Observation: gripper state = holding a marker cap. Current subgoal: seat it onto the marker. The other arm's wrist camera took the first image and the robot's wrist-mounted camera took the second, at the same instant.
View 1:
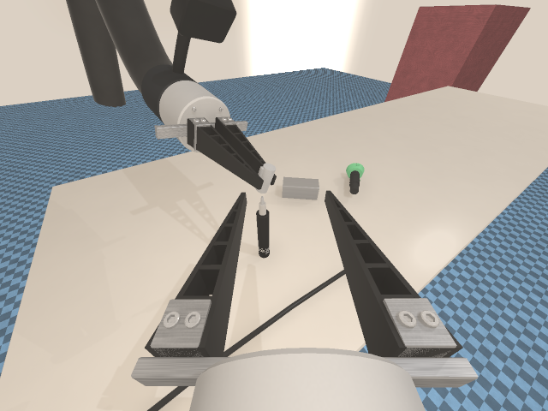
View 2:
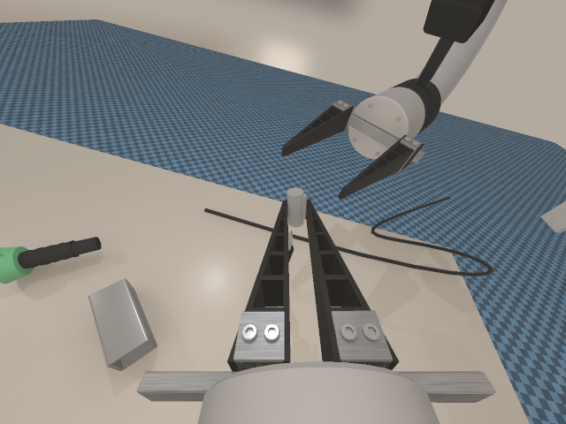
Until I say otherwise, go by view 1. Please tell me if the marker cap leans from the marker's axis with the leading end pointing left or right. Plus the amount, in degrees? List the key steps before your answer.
Leading end at (261, 189)
20 mm back along its center line: (266, 174)
If it were straight, that would be at (260, 174)
The difference has a component of 6.1 px right
At about 1.01 px/mm, that's 6.1 / 1.01 = 6.0 mm
Its tail end leans asin(6.0 / 20) = 17° that way, so its leading end points left
Final answer: Left, 17°
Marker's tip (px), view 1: (262, 196)
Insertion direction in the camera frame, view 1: [-0.01, 0.73, 0.68]
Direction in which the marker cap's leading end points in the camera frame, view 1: [-0.31, 0.71, 0.64]
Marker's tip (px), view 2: (291, 231)
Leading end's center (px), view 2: (296, 222)
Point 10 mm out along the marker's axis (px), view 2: (293, 224)
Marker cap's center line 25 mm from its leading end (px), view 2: (295, 196)
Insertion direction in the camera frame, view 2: [-0.18, 0.68, 0.71]
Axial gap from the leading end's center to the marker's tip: 11.4 mm
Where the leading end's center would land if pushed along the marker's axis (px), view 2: (293, 231)
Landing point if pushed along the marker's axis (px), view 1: (261, 197)
